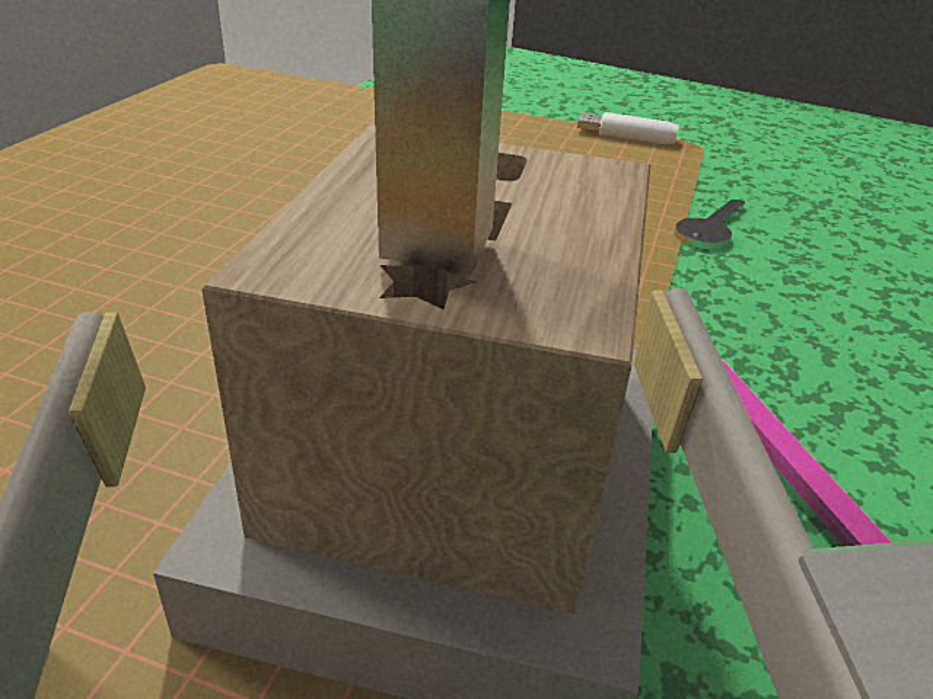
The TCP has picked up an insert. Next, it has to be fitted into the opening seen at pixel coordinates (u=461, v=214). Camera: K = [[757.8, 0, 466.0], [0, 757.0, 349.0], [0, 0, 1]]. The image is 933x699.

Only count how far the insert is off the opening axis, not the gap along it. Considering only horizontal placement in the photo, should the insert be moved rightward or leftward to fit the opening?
It should be moved rightward.

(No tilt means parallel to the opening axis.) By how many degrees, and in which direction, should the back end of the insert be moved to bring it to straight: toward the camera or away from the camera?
2°, away from the camera

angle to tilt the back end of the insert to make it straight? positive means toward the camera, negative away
-2°

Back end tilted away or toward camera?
toward

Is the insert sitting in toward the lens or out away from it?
in
